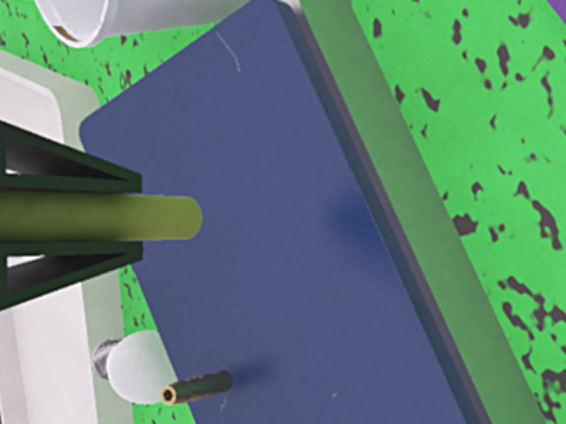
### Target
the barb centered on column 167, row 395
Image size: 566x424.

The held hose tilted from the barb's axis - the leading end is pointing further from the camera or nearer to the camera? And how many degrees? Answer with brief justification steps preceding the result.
Leading end at (187, 217)
30 mm back along its center line: (9, 216)
If it were straight, that would be at (21, 215)
The difference has a component of 12.0 px further from the camera
At about 5.76 px/mm, that's 12.0 / 5.76 = 2.1 mm
Its rear end leans asin(2.1 / 30) = 4° that way, so its leading end points nearer to the camera
Answer: 4 degrees nearer
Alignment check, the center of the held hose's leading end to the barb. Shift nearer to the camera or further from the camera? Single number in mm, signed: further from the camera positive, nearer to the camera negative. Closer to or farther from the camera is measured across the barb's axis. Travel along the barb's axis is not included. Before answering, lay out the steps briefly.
Leading end at (187, 217), barb at (167, 395)
Gap along the axis ≈ 8.7 mm
Pushed straight on, it lands at (223, 218)
Its miss has a component of 75.5 px nearer to the camera
Scale that way ≈ 4.61 px/mm
Offset = 75.5 / 4.61 = 16.4 mm
Answer: +16.4
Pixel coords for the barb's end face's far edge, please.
(160, 396)
